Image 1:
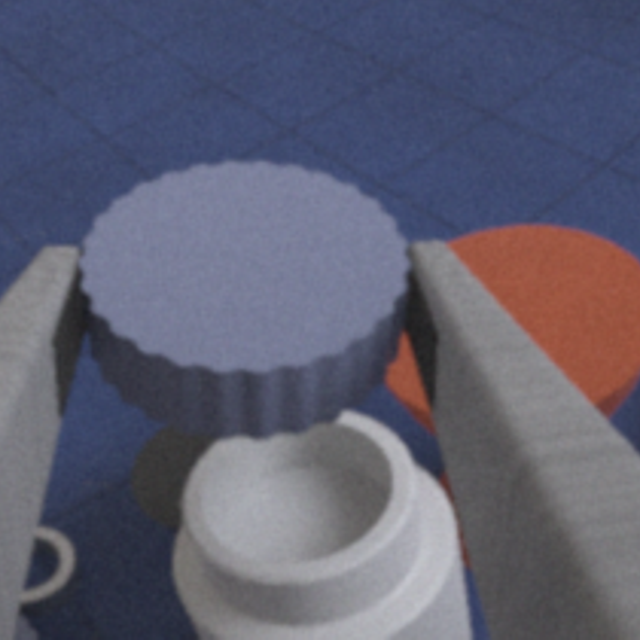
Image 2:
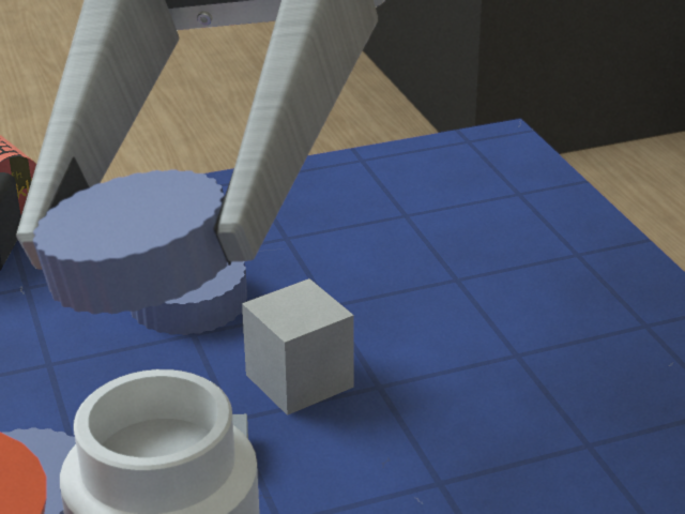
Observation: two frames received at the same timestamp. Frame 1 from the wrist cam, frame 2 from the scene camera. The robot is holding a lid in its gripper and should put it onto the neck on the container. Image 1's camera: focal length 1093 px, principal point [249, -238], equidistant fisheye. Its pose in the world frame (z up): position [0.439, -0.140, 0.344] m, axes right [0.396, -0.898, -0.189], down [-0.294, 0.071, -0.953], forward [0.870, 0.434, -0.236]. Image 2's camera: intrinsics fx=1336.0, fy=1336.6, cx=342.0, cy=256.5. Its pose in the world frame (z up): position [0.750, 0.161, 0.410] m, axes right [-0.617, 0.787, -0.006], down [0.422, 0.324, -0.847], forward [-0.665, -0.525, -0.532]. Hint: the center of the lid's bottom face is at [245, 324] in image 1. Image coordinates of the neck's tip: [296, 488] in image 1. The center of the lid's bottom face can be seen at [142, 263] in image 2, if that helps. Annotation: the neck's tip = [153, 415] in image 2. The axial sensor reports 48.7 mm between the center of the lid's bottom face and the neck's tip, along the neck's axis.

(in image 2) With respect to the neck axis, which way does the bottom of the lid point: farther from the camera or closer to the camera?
Closer
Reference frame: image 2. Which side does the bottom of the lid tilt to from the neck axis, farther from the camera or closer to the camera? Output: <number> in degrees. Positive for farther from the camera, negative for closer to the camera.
-6
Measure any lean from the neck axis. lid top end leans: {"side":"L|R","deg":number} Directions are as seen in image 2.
{"side":"L","deg":9}
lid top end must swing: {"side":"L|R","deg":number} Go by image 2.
{"side":"R","deg":9}
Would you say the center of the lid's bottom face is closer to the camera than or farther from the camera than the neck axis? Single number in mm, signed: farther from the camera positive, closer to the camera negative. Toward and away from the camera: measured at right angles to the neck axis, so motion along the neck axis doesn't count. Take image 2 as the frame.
2.4
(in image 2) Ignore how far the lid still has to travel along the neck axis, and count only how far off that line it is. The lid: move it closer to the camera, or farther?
Closer
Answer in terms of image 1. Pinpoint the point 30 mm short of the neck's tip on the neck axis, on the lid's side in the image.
[267, 387]
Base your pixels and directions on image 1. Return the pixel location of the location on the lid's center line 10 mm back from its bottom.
[244, 279]
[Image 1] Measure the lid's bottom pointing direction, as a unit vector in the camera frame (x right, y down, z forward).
[0.01, 0.96, 0.26]
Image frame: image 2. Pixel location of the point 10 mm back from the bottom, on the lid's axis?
[133, 230]
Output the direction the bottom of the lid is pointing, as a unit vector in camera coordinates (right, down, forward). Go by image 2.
[0.18, 0.87, 0.47]
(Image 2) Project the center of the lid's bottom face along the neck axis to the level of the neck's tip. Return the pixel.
[157, 409]
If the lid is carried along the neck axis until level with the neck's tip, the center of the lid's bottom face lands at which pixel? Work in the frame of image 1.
[295, 499]
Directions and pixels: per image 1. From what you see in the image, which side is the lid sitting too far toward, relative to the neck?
The left
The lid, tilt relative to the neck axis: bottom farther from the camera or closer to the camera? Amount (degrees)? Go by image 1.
3° farther
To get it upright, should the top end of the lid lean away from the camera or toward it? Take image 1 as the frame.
away
